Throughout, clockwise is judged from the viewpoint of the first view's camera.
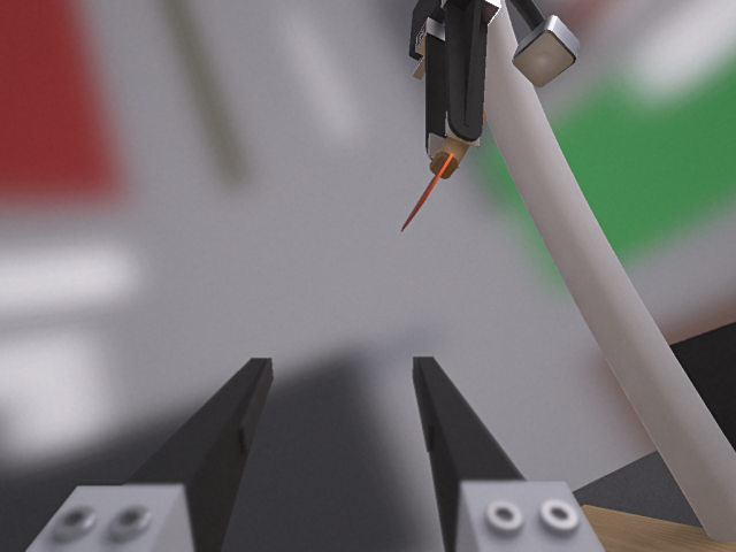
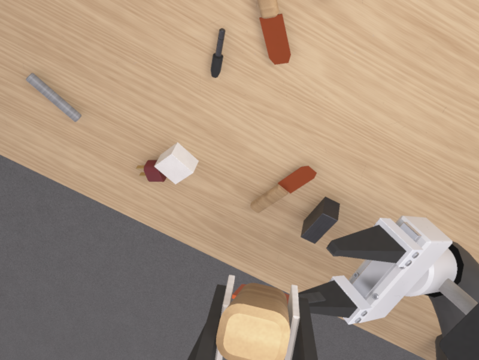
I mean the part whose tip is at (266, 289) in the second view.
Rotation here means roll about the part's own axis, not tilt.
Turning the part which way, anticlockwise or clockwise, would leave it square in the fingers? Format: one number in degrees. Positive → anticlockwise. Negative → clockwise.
-4
